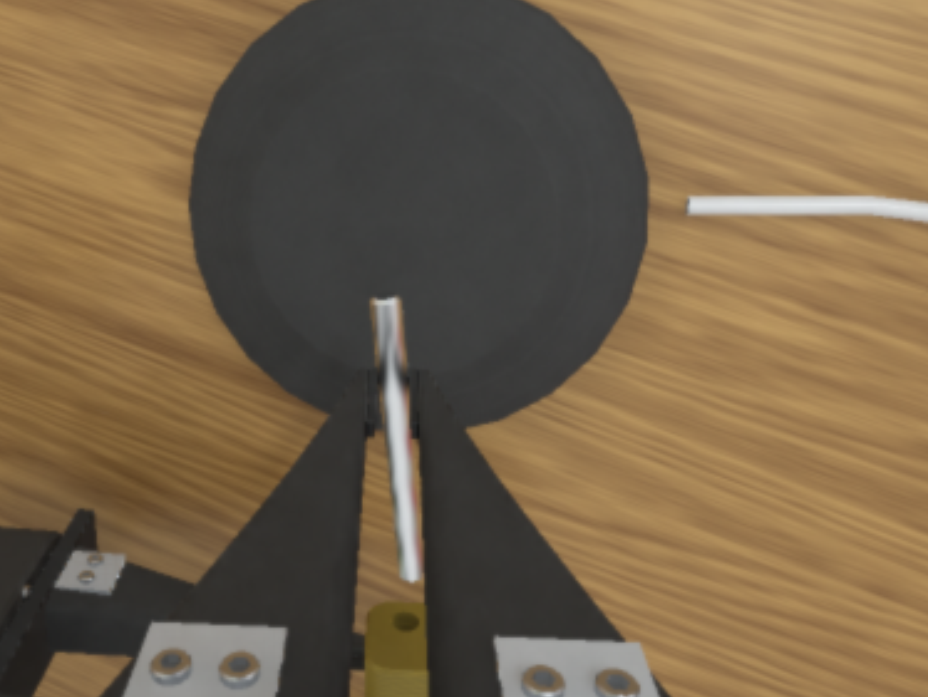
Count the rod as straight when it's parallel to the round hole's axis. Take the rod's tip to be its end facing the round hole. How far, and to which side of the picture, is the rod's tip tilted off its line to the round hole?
5.8° to the right
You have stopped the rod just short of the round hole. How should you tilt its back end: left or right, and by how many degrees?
Right, 5.8°
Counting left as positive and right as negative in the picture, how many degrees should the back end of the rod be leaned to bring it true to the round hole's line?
-5.8°
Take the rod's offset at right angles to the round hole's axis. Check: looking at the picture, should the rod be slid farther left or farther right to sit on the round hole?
Farther left
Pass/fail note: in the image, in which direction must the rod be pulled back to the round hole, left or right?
Left
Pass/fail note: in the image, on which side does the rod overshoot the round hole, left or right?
Right
